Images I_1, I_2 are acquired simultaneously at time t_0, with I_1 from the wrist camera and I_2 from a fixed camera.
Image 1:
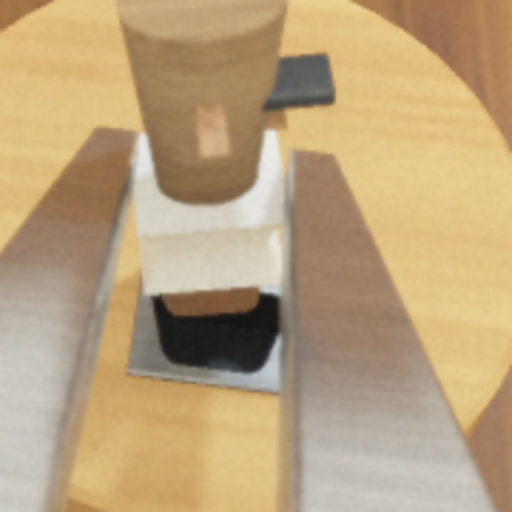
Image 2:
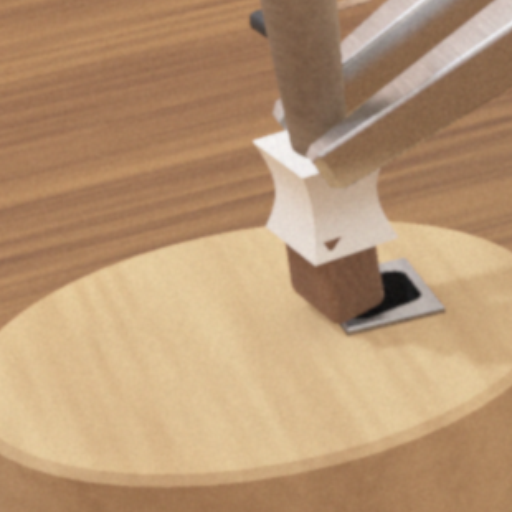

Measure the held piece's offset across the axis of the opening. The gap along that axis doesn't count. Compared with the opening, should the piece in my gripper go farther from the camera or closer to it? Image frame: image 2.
It should go farther from the camera.
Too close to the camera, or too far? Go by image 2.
Too close.
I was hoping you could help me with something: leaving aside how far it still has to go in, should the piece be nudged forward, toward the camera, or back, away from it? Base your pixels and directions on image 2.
back
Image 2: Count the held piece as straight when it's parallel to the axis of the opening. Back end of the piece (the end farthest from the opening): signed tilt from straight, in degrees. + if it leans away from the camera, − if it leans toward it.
-3°
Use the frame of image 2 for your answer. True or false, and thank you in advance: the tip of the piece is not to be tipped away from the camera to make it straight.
True
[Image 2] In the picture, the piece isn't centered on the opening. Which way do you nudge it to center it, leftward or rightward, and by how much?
Rightward, 6 mm
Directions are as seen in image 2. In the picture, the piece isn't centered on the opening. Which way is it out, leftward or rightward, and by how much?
Leftward, 6 mm
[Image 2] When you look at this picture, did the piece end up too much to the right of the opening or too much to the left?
left
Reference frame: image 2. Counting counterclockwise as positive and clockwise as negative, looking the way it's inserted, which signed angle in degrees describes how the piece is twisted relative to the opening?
11°
